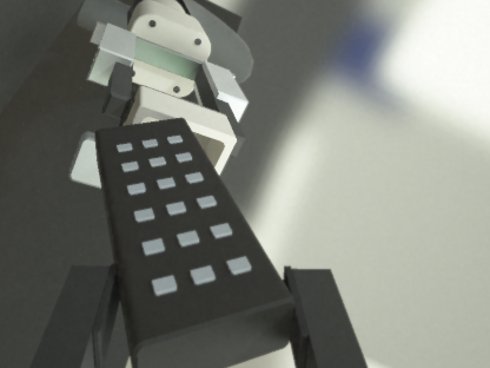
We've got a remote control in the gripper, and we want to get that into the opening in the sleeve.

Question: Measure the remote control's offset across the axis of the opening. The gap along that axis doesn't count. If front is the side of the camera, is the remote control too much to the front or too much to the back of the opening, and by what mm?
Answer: Too much to the front, 7 mm.

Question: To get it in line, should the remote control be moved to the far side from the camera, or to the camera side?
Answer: To the far side from the camera, 7 mm.

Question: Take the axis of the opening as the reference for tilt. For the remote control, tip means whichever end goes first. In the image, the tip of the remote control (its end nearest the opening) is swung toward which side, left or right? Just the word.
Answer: left

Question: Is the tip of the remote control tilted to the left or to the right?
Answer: The tip is tilted to the left.

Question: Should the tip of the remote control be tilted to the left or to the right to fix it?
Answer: The tip should be tilted to the right.

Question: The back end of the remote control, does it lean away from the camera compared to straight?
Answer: Yes

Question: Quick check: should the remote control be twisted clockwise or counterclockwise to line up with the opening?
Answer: clockwise

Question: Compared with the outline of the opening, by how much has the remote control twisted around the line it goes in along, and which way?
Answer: Anticlockwise, 23.9°.

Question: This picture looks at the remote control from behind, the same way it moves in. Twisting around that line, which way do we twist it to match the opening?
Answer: Clockwise.

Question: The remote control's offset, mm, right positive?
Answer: -15 mm
